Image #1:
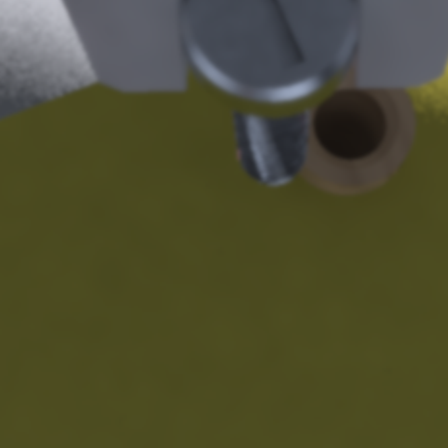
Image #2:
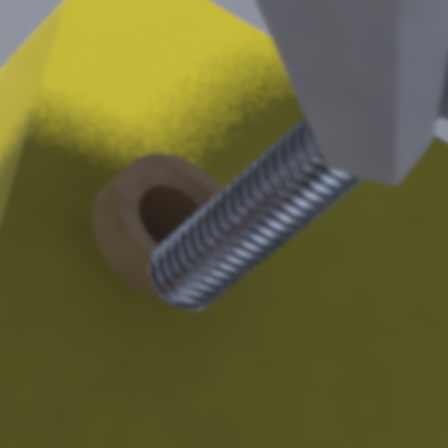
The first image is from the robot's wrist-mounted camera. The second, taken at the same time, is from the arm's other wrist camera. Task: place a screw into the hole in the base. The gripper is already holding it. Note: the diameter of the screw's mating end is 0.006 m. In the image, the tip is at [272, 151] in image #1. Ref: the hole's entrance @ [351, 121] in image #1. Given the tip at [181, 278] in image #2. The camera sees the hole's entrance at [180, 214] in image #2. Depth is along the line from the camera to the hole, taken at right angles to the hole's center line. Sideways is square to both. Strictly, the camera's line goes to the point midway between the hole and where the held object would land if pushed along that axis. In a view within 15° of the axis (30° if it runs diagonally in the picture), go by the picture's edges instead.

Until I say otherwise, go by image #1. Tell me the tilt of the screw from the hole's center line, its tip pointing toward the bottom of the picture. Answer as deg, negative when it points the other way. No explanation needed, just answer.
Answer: 0
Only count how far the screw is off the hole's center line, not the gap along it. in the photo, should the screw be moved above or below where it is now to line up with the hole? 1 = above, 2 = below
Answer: 1
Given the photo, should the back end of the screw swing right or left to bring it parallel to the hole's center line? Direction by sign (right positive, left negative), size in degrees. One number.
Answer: +4
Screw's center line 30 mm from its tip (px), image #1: [270, 53]
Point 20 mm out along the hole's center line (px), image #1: [380, 59]
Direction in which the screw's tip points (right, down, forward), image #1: [-0.04, 0.19, 0.98]
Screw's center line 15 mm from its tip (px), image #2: [286, 188]
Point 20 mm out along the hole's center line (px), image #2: [328, 82]
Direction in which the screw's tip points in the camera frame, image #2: [-0.62, 0.44, 0.65]
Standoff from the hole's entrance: 2.0 mm
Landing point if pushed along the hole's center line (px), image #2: [166, 290]
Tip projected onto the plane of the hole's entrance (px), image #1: [270, 156]
